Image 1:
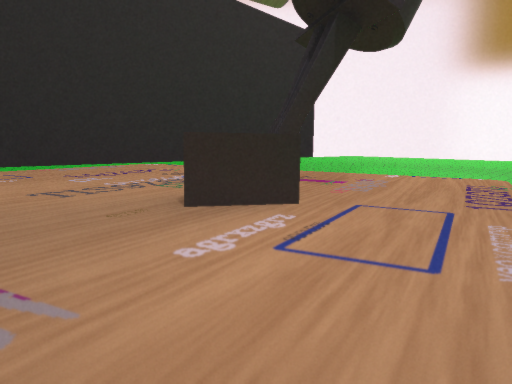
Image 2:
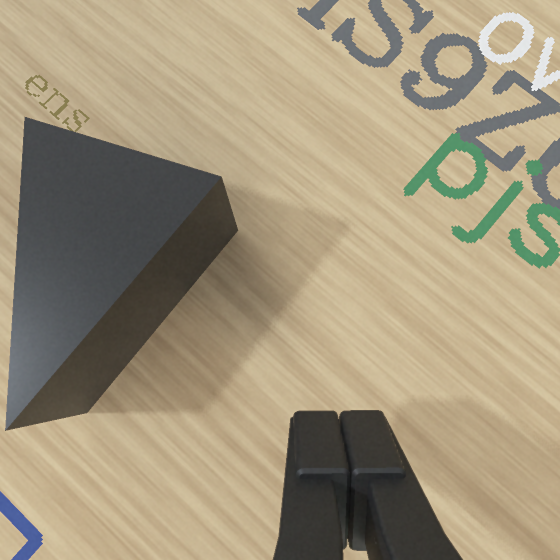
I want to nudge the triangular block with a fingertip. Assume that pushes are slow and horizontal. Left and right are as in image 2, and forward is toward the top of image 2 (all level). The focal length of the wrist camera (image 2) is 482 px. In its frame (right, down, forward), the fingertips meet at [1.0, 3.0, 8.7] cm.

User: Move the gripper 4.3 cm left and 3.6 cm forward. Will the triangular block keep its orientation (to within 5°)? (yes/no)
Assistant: yes

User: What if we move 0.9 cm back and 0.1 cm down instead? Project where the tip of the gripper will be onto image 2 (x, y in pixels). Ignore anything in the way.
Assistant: [337, 494]
